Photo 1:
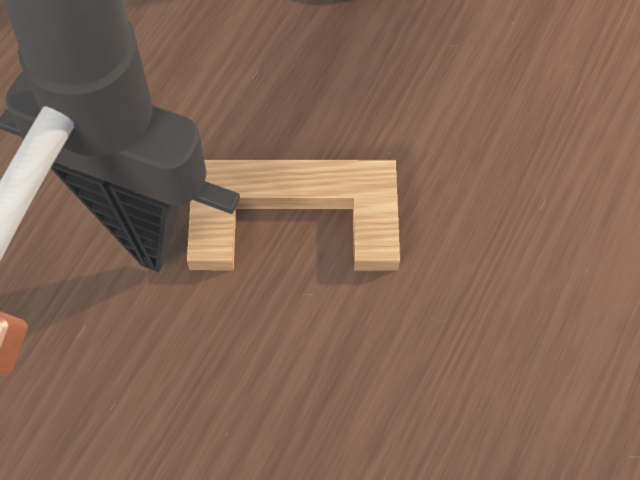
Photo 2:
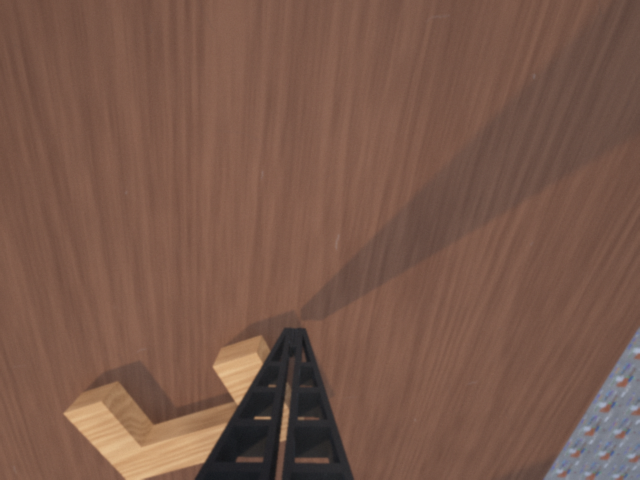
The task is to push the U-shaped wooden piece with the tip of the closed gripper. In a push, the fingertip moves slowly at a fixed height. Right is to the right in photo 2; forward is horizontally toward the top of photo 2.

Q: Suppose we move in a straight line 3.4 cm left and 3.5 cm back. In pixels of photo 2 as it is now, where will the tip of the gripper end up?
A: [238, 383]

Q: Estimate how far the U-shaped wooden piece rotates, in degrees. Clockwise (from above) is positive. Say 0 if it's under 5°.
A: 0
